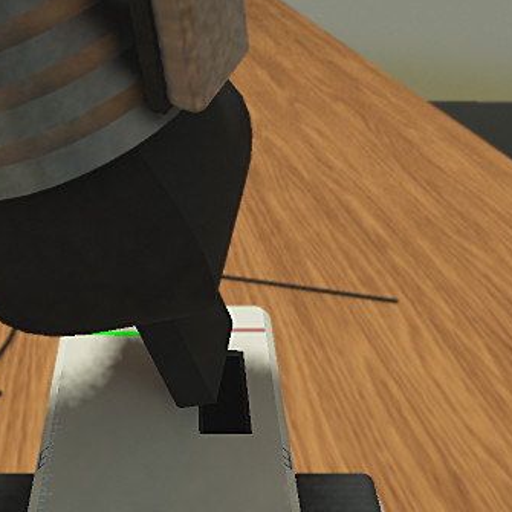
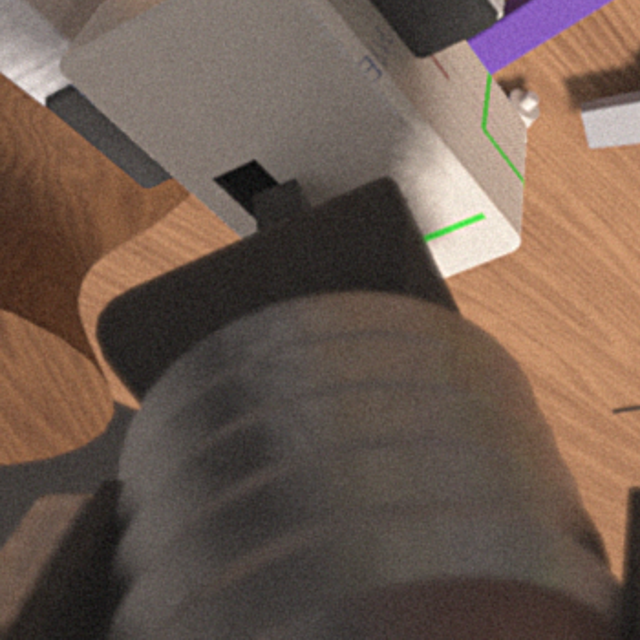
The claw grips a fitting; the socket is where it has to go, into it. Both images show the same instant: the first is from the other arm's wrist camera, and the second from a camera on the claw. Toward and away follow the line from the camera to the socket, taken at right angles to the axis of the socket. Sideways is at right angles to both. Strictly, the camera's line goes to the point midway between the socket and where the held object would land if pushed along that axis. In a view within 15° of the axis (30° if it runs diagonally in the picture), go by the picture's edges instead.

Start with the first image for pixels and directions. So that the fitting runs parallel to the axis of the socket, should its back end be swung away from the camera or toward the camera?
Away

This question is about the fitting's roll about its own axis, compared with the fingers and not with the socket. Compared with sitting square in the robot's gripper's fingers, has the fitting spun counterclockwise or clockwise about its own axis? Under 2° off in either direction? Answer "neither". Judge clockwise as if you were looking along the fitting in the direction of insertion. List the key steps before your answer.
Across its tip, its midline runs from (191, 367) to (224, 362)
Square in the fingers, that would run from (193, 363) to (223, 366)
So it's rolled about 19° counterclockwise
So: Counterclockwise

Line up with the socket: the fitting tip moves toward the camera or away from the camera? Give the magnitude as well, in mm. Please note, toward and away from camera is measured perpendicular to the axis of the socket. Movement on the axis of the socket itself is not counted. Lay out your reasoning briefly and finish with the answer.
The first image: tip at (207, 365), socket at (222, 389)
The second image: tip at (302, 232), socket at (279, 213)
Let g be the gap along the axis, d the offset away from the first image's camera, and s the offset to the right in the first image
s ≈ -2.0 mm
In the first image it looks 2.9 mm out along the axis: 0.77 g + 0.64 d + 0.01 s = 2.9
In the second image it looks 3.1 mm across the axis (right is positive): 0.75 d - 0.66 s = 3.1
Solving: g = 1.8 mm, d = 2.4 mm
So: 2.4 mm toward

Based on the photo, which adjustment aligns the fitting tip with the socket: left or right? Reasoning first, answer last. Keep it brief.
Tip at (207, 365), socket at (222, 389)
Gap along the axis ≈ 1.8 mm
Pushed straight in, it lands at (207, 376)
Its miss has a component of 15.5 px left
Scale that way ≈ 7.76 px/mm
Offset = 15.5 / 7.76 = 2.0 mm
So: Right

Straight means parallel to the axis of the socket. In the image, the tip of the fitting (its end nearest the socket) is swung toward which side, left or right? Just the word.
right

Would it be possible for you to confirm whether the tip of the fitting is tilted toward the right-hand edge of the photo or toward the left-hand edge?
It is tilted toward the right-hand edge.

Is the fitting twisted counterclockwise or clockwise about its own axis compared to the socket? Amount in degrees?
13° clockwise

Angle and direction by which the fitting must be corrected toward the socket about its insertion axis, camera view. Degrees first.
13° counterclockwise

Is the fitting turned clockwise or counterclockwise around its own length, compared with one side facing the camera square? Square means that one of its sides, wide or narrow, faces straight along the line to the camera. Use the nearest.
Clockwise
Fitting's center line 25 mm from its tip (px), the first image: (132, 210)
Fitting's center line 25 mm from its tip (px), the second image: (327, 364)
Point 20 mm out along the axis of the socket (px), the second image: (233, 350)
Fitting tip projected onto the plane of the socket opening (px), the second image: (305, 221)
